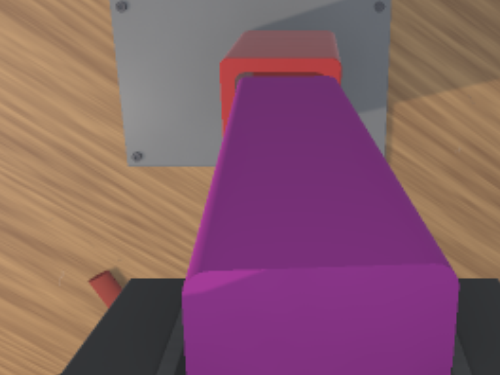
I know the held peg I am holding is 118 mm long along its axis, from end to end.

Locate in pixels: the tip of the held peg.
(288, 125)
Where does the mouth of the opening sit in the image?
(281, 116)
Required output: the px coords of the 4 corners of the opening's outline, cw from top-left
(233, 72), (326, 72), (326, 158), (237, 158)
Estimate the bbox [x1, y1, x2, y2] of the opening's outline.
[233, 72, 326, 158]
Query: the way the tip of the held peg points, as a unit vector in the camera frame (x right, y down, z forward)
[-0.08, -0.26, 0.96]
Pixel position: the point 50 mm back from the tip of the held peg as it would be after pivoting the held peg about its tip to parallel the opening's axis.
(279, 191)
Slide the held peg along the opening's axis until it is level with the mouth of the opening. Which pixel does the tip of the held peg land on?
(291, 105)
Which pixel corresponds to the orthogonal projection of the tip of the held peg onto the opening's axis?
(277, 137)
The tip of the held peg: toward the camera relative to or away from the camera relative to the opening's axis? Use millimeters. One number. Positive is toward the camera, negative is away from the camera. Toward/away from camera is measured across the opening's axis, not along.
4.7
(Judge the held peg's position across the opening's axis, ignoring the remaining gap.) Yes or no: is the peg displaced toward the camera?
Yes
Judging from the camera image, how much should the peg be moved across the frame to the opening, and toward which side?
3.0 mm toward the left
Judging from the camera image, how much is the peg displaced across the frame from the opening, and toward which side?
3.0 mm toward the right
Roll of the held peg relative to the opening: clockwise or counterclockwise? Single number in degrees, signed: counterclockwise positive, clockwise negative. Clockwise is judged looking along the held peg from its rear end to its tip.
-1
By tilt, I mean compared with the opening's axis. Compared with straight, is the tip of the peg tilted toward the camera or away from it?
The tip is tilted 3° away from the camera.
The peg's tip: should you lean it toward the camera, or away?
toward
